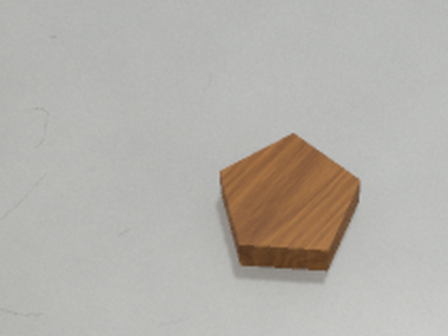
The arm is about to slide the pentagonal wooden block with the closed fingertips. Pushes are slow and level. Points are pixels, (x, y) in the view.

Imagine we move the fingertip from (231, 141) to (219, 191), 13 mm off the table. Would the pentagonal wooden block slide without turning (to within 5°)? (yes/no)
no

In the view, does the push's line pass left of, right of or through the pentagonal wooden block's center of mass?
Left of it

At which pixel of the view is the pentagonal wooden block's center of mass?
(288, 206)
